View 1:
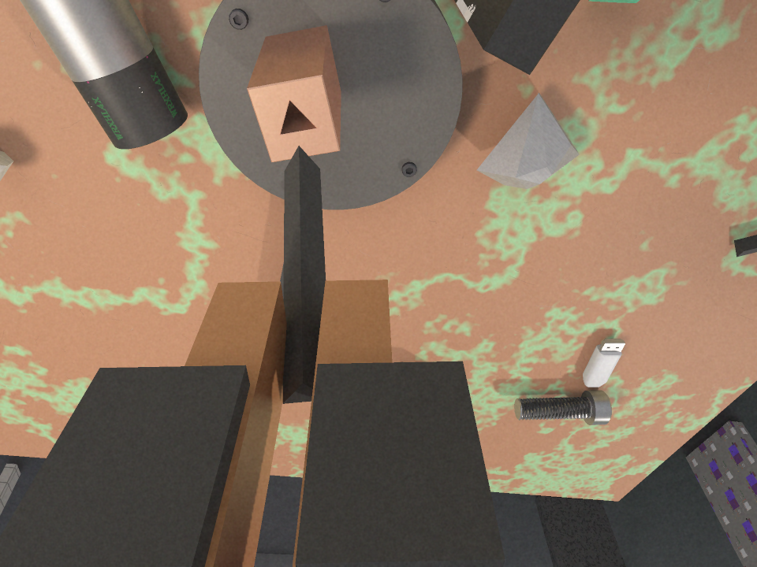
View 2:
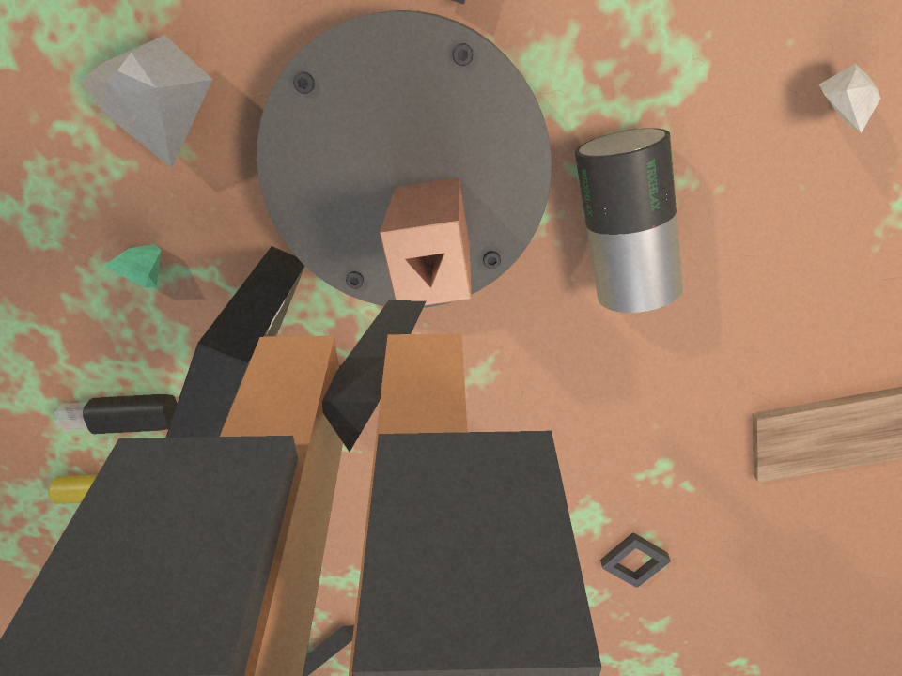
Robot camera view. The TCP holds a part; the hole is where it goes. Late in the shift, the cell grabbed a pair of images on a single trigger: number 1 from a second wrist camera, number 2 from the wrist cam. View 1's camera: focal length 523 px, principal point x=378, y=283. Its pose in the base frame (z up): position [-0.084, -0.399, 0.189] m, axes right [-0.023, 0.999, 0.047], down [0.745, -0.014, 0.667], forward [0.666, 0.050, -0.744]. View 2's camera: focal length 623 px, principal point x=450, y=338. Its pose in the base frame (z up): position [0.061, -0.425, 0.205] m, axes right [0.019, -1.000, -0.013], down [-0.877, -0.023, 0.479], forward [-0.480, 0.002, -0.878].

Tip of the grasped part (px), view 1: x=301, y=161
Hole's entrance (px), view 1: x=295, y=121
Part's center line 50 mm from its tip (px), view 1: x=304, y=312
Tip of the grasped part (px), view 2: x=407, y=311
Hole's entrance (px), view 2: x=426, y=267
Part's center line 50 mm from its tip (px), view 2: x=371, y=375
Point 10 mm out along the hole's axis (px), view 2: x=424, y=280
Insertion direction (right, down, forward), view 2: [0.01, -0.48, 0.88]
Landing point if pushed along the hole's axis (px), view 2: x=414, y=270
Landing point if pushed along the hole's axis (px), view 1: x=306, y=118

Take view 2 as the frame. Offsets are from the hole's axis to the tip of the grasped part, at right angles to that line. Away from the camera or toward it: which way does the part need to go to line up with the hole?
toward

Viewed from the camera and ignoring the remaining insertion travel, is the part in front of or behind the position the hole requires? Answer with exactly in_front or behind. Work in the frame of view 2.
behind

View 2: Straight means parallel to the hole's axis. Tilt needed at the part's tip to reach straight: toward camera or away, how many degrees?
Toward, 12°

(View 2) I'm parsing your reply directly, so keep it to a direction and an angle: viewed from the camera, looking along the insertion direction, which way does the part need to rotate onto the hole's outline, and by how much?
counterclockwise 9°

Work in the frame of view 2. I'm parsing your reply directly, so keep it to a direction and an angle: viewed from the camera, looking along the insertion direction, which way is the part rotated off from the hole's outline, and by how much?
clockwise 9°

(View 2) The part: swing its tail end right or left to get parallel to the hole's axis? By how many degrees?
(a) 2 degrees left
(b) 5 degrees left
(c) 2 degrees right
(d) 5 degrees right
d

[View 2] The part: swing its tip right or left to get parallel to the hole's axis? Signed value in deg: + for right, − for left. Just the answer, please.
-5
